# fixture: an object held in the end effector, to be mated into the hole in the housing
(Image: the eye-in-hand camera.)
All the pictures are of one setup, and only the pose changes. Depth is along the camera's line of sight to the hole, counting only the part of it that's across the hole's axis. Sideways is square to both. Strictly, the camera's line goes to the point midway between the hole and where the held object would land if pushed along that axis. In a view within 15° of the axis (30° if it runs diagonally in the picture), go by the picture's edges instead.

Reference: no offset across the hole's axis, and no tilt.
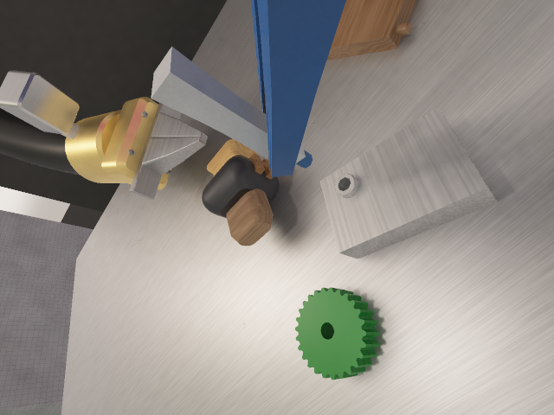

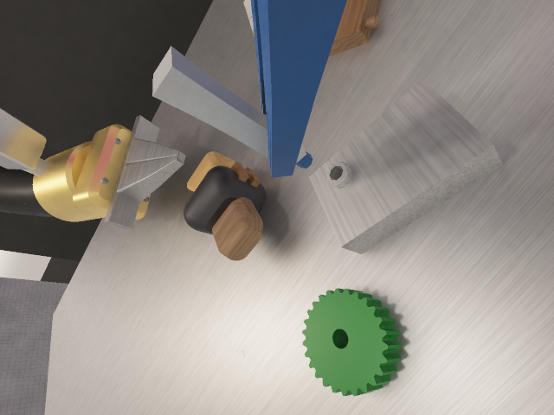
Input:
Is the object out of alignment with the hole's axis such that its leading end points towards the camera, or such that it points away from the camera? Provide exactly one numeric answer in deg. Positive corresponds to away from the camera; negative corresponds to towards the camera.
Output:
0

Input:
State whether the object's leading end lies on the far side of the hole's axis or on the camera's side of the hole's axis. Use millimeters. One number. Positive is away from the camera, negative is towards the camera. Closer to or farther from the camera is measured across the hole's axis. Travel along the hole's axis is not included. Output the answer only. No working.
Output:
2.4

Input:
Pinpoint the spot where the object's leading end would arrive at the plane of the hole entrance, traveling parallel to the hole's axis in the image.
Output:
[329, 175]

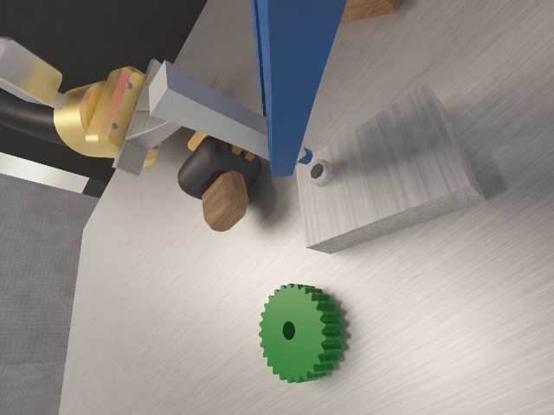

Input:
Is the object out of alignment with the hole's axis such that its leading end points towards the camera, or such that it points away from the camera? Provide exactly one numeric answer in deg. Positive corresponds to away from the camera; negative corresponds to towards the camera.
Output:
4

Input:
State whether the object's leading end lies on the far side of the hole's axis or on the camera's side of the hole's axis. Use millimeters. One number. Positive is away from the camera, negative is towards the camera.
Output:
2.7

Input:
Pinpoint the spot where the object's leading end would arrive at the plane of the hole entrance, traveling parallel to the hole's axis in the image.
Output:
[316, 162]

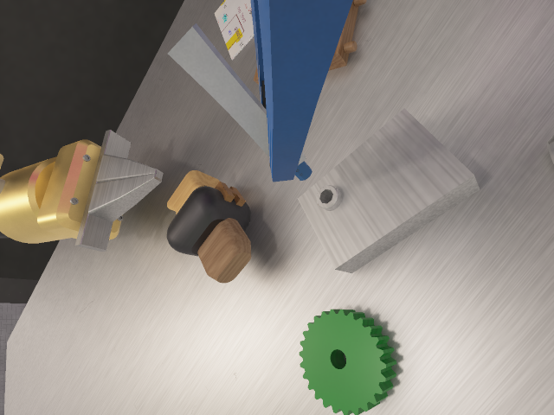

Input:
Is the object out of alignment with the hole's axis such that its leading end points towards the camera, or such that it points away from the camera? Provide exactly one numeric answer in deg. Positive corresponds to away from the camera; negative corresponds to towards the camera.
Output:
-17

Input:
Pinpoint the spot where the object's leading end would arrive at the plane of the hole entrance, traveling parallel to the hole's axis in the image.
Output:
[330, 190]

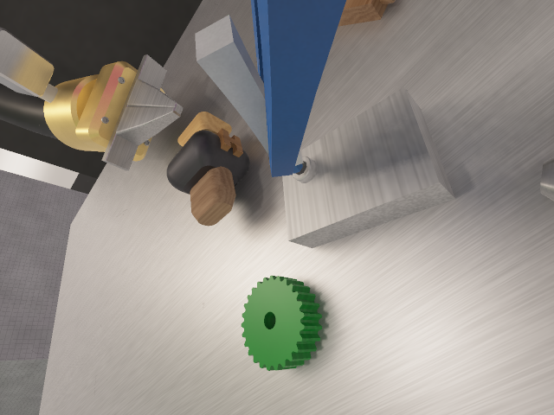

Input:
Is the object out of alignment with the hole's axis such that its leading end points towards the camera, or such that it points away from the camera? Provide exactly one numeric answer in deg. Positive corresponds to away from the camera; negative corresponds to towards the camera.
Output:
15

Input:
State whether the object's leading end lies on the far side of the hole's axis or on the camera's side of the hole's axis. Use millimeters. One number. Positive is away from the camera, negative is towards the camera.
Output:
-2.0

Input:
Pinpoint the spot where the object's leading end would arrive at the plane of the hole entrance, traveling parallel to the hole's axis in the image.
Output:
[302, 171]

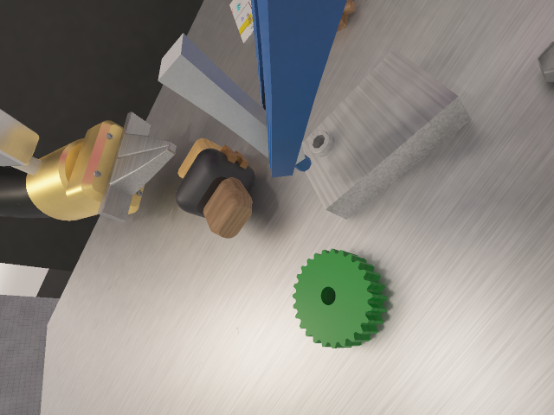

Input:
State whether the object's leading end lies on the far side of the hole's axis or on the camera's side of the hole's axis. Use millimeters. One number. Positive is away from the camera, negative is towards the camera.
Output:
-12.8

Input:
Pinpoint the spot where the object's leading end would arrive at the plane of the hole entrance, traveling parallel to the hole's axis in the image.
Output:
[321, 174]

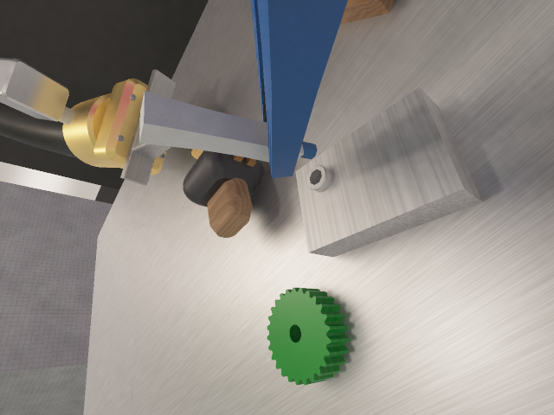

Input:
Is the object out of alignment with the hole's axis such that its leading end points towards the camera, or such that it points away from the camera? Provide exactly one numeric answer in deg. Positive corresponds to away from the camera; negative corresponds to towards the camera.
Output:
-5

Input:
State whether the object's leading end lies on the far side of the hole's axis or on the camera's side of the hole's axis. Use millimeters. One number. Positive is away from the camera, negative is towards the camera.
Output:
-0.8

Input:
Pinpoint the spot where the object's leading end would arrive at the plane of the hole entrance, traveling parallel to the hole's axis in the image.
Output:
[326, 158]

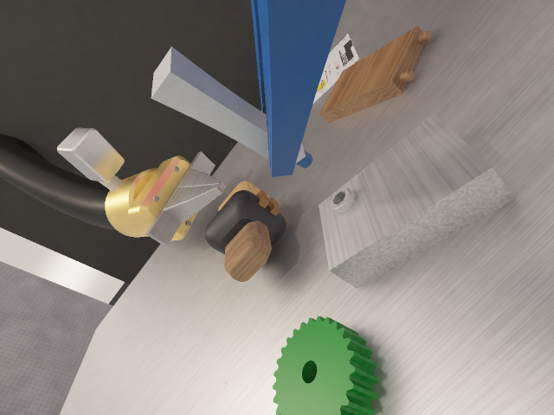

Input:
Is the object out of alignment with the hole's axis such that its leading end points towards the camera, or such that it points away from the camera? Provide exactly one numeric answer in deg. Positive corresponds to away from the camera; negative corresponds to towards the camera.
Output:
19

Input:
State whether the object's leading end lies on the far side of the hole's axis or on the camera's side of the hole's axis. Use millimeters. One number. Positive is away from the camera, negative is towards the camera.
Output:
2.8

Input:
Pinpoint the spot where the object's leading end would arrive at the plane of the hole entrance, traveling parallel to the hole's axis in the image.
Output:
[341, 189]
